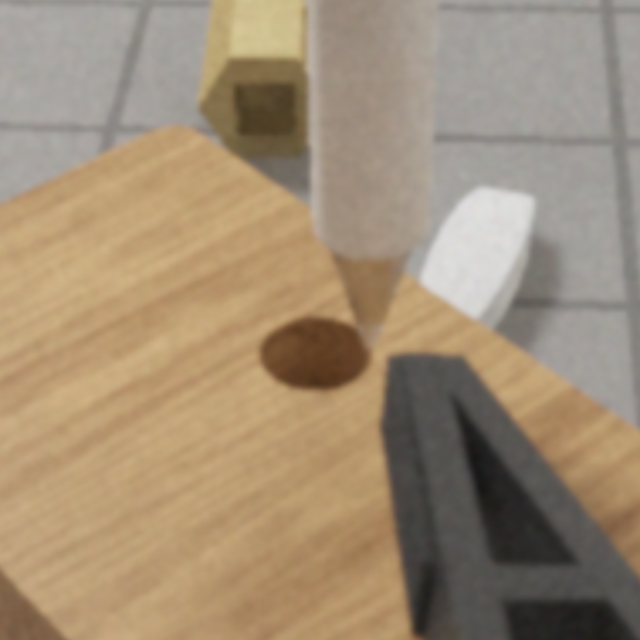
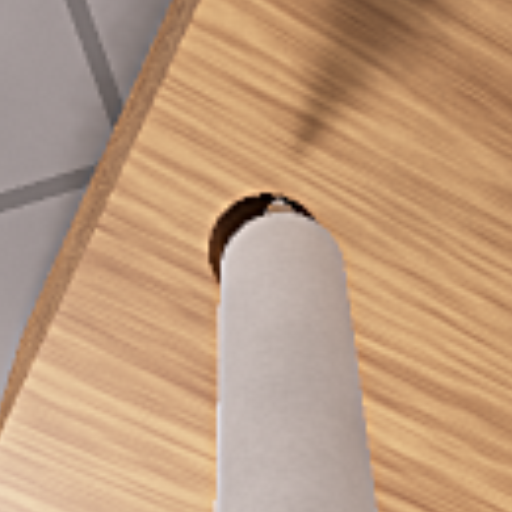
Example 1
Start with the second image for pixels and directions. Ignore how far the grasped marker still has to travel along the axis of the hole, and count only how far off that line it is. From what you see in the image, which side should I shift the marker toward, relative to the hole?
The left
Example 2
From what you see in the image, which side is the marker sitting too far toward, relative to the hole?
The right
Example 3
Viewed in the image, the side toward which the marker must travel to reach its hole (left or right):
Left
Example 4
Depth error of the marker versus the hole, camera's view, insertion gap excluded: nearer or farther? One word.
nearer
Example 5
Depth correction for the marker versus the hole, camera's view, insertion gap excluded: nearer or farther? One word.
farther
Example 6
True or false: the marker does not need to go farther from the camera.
False
